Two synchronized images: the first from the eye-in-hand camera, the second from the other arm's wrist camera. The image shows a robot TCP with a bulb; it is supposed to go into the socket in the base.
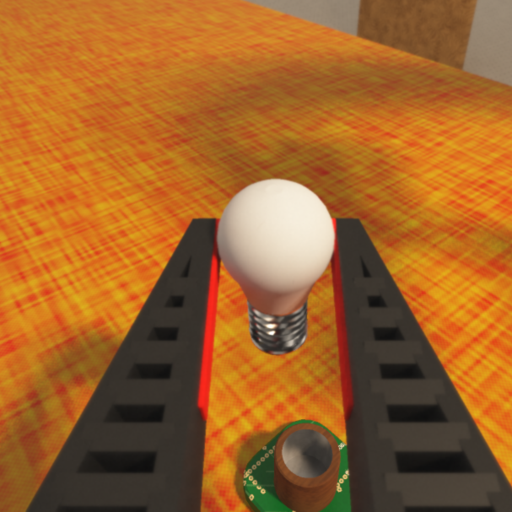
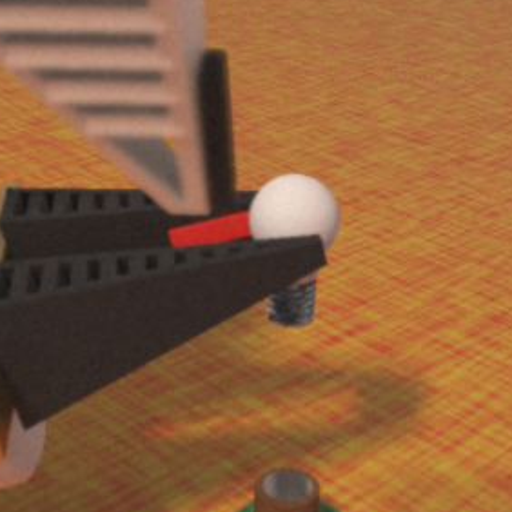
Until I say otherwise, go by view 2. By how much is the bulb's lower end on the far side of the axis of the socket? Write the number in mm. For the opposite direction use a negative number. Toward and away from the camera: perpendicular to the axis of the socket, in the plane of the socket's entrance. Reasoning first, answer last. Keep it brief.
View 2: lower end at [290, 317], socket at [287, 485]
View 1: lower end at [278, 333], socket at [307, 452]
Let g be the gap along the axis, d the offset away from view 2's camera, and s the offset to the right in view 2
s ≈ -2.1 mm
In view 2 it looks 40.1 mm out along the axis: 0.8 g + 0.6 d = 40.1
In view 1 it looks -7.7 mm across the axis (right is positive): -1.0 d + 0.04 s = -7.7
Solving: g = 44.4 mm, d = 7.6 mm
Final answer: 7.6

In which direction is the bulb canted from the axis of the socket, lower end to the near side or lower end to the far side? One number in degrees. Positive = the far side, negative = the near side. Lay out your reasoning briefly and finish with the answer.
If it were straight, the bulb would be seen about 62° from end-on
It's seen about 64° from end-on
Its top leans 64 - 62 = 2° to the far side, so its lower end points to the near side
Final answer: -2

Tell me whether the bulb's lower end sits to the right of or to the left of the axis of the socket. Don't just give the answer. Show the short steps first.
Lower end at [290, 317], socket at [287, 485]
Gap along the axis ≈ 44.5 mm
Pushed straight in, it lands at [280, 467]
Its miss has a component of 8.2 px left
Scale that way ≈ 3.87 px/mm
Offset = 8.2 / 3.87 = 2.1 mm
Final answer: Left

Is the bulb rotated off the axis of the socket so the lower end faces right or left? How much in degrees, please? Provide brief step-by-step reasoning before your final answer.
Lower end at [290, 317]
30 mm back along its center line: [295, 199]
If it were straight, that would be at [298, 201]
The difference has a component of 3.0 px left
At about 4.41 px/mm, that's 3.0 / 4.41 = 0.7 mm
Its top leans asin(0.7 / 30) = 1° that way, so its lower end points right
Final answer: Right, 1 degree
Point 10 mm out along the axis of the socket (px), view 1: [309, 429]
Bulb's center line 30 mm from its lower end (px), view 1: [275, 215]
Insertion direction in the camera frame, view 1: [-0.01, 0.84, 0.54]
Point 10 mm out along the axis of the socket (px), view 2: [289, 453]
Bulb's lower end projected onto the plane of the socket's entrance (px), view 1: [276, 455]

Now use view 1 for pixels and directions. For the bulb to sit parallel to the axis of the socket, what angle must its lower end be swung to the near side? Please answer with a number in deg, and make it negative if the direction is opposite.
1
